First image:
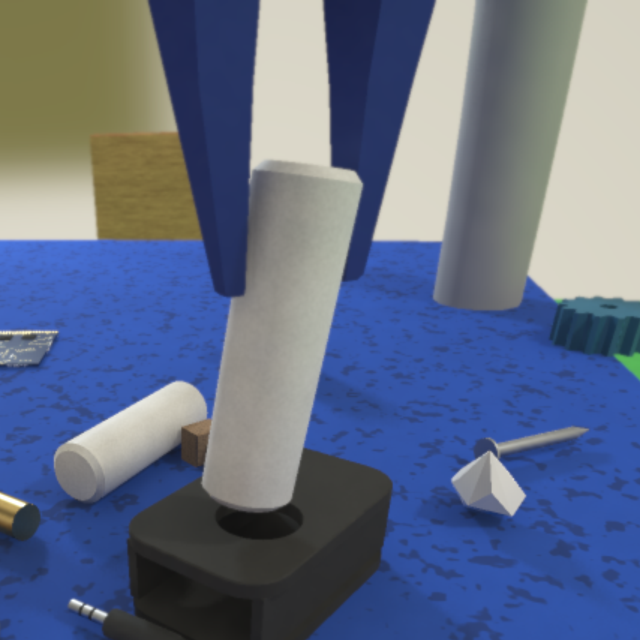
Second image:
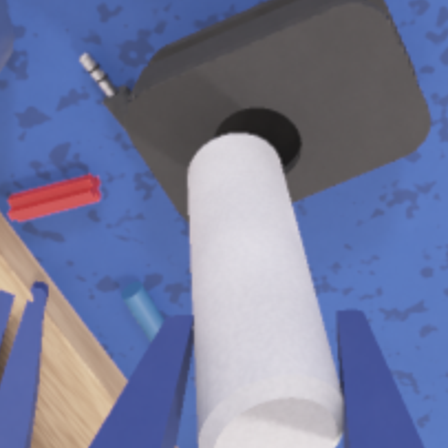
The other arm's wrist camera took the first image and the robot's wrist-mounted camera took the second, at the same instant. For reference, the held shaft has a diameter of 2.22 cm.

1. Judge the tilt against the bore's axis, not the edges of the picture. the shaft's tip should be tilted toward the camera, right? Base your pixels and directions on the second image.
yes

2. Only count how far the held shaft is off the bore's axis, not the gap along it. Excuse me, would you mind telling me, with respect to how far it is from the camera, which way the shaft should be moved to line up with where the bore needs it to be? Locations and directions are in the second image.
Nearer the camera

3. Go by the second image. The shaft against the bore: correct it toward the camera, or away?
toward the camera

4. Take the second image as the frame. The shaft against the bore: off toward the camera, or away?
away

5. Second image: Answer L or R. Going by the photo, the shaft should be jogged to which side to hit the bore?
R

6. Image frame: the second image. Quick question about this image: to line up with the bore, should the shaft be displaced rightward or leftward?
It should be displaced rightward.

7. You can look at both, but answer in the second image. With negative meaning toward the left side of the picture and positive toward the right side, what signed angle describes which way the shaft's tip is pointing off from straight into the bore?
-10°

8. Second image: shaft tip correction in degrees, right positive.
10
